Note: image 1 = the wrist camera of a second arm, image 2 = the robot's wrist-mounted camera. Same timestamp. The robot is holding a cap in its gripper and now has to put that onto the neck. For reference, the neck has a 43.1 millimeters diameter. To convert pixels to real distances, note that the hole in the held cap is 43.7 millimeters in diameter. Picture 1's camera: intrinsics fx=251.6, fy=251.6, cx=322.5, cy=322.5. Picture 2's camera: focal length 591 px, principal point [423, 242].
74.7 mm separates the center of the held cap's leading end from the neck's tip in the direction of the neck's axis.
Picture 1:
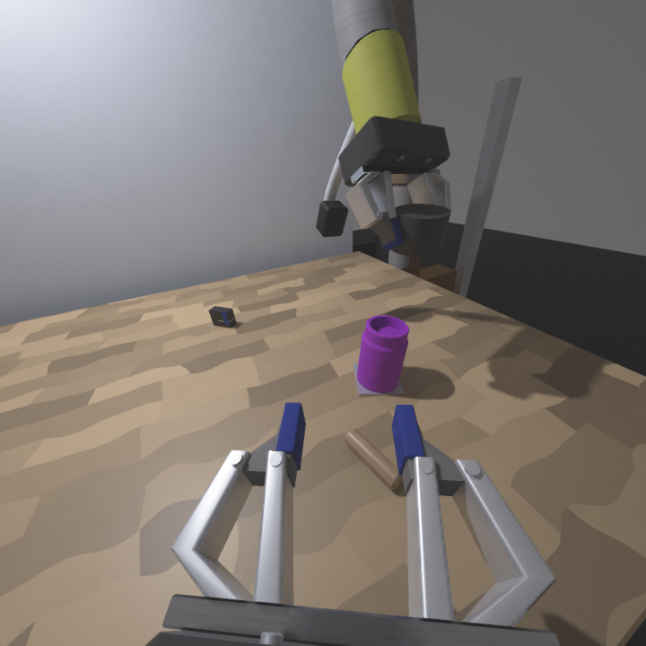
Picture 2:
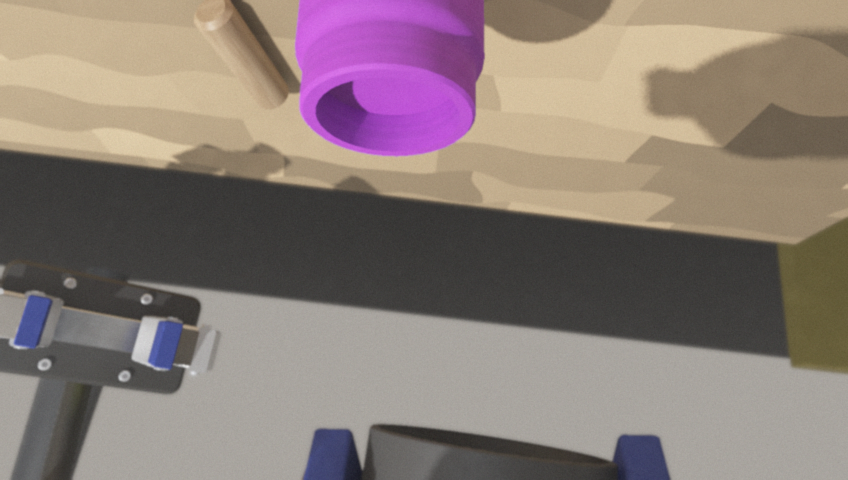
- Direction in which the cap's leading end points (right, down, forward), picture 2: [0.14, -0.96, 0.24]
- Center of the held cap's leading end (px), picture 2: [490, 442]
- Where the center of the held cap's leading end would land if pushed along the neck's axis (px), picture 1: [399, 316]
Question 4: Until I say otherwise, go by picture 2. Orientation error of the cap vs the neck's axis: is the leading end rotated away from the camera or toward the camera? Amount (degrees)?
Toward, 4 degrees
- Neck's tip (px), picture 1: [387, 325]
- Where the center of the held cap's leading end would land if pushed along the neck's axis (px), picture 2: [485, 101]
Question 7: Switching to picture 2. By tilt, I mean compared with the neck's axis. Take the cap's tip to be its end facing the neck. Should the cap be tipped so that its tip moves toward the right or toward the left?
Its tip should move toward the left.
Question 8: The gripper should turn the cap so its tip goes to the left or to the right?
So the tip goes to the left.
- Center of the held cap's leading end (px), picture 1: [414, 246]
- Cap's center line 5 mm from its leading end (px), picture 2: [487, 469]
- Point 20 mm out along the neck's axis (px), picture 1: [390, 307]
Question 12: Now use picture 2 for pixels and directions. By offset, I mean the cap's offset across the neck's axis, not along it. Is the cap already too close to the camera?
Yes
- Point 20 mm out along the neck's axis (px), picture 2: [384, 194]
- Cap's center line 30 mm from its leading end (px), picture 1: [420, 212]
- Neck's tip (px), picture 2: [388, 118]
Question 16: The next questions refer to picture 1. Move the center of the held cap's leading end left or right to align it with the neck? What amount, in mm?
Left, 9.7 mm
